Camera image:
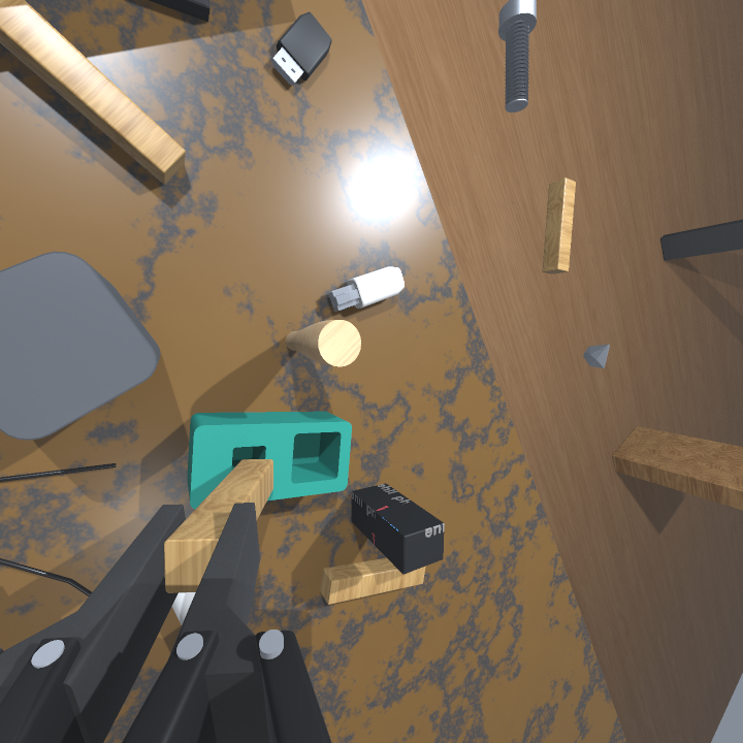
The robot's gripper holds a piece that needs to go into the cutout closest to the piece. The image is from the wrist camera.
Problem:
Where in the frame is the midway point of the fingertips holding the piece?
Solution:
[213, 534]
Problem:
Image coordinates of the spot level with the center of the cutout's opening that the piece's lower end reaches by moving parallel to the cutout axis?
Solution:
[255, 471]
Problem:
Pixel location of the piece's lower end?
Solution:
[257, 474]
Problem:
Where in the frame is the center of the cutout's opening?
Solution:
[249, 462]
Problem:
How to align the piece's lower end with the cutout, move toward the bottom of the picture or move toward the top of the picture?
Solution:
up
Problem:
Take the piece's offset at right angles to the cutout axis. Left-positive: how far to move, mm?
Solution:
3 mm
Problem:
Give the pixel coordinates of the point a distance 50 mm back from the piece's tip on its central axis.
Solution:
[221, 525]
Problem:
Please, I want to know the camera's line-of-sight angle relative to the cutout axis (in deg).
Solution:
21°
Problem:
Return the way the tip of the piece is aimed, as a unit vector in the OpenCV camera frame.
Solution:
[-0.07, -0.06, 1.00]
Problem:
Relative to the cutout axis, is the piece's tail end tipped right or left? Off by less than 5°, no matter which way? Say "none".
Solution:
left
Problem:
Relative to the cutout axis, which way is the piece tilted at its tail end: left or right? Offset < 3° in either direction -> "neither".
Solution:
left
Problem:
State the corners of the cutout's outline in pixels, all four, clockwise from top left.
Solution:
[233, 447], [266, 445], [264, 476], [231, 479]
